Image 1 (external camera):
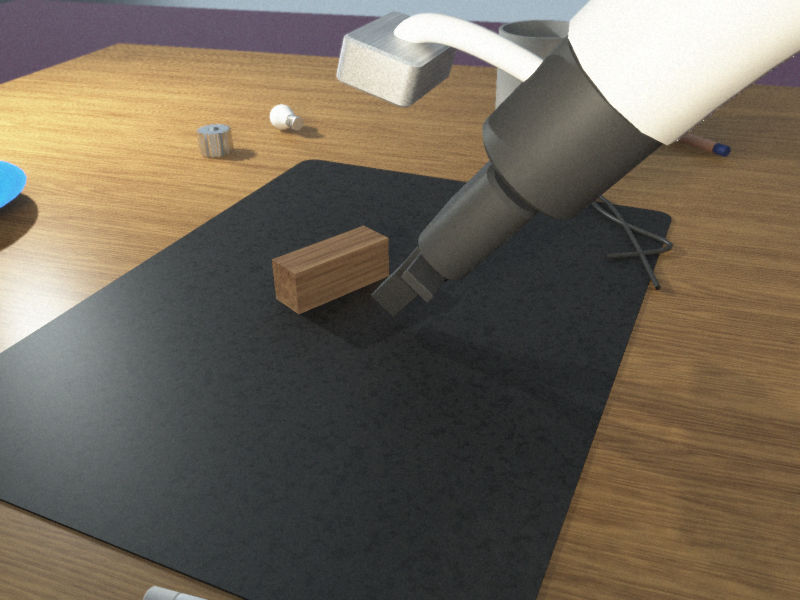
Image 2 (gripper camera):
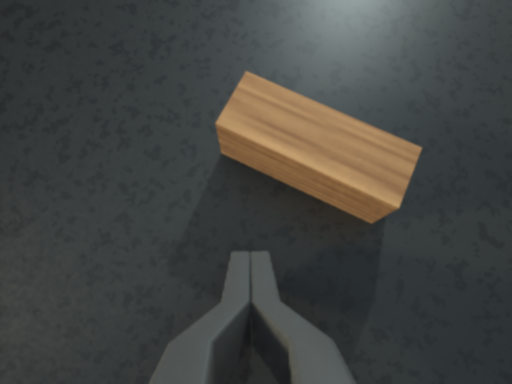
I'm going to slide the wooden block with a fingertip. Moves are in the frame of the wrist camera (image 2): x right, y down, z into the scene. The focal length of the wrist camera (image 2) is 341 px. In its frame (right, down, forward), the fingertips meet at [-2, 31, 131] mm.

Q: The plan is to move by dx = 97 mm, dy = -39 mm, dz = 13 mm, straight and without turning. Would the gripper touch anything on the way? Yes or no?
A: Yes

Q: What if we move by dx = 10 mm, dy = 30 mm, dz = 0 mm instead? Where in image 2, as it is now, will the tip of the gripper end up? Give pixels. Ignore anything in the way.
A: [276, 350]
